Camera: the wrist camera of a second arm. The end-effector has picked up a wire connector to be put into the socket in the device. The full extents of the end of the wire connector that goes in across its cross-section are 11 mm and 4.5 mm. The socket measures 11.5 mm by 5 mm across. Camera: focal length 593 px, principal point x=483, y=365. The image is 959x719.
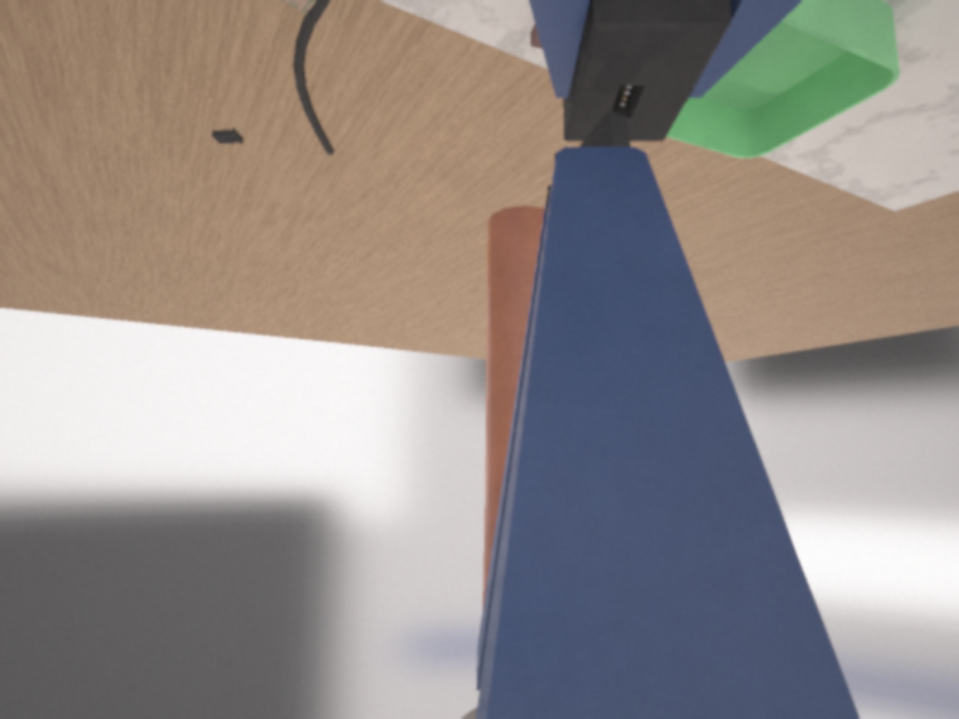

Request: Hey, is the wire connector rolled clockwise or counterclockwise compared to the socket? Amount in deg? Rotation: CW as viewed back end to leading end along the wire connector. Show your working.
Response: Across its leading end, its midline runs from x=593, y=127 to x=610, y=134
Matched to the socket, that would run from x=591, y=131 to x=612, y=131
So it's rolled about 25° clockwise
=> 25° clockwise

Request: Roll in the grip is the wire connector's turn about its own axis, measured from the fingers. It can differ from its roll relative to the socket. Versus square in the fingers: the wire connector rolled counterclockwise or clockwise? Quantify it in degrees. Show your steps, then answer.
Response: Across its leading end, its midline runs from x=593, y=127 to x=610, y=134
Square in the fingers, that would run from x=591, y=131 to x=612, y=131
So it's rolled about 25° clockwise
=> 25° clockwise

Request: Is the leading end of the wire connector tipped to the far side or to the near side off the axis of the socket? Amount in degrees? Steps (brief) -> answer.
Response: If it were straight, the wire connector would be seen about 60° from end-on
It's seen about 46° from end-on
Its back end leans 60 - 46 = 14° to the near side, so its leading end points to the far side
=> 14° to the far side

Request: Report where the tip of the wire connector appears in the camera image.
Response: x=602, y=131

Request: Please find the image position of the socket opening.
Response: x=626, y=102

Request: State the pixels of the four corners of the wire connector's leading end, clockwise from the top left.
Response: x=608, y=108, x=626, y=116, x=596, y=151, x=578, y=145

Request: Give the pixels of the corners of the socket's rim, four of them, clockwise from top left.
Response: x=620, y=85, x=645, y=85, x=631, y=118, x=608, y=118

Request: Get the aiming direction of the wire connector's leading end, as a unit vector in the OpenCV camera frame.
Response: [0.00, -0.92, 0.40]

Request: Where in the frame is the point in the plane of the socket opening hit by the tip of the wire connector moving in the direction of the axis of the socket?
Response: x=601, y=103
